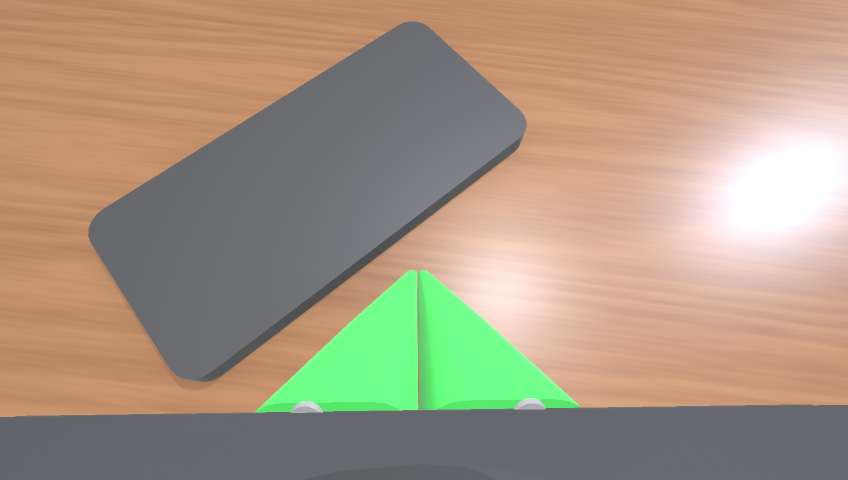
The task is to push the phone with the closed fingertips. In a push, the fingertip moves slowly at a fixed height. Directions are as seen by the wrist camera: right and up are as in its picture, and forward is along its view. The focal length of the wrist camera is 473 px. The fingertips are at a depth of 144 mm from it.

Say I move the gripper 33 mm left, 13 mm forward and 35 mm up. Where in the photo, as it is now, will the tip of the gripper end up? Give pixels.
(320, 182)

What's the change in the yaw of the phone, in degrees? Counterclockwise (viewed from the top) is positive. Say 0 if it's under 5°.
0
